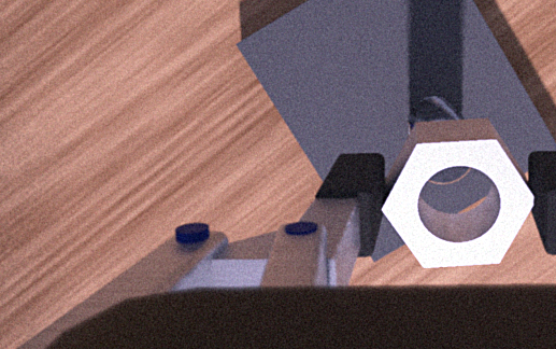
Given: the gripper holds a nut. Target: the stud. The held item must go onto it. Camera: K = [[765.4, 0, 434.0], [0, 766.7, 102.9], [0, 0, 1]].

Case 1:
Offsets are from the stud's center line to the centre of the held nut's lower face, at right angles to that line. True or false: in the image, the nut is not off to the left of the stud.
True

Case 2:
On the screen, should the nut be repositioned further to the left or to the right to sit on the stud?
It should be repositioned further to the left.

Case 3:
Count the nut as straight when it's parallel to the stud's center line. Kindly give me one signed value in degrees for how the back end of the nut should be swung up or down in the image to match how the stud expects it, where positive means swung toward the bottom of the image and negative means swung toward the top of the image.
-9.2°

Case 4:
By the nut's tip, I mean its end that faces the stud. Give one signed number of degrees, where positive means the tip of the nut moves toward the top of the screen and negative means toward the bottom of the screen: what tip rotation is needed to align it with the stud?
-9.2

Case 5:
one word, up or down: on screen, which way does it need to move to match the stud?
up

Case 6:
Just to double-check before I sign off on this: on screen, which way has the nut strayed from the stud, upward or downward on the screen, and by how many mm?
Downward, 2 mm

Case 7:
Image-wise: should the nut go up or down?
Up
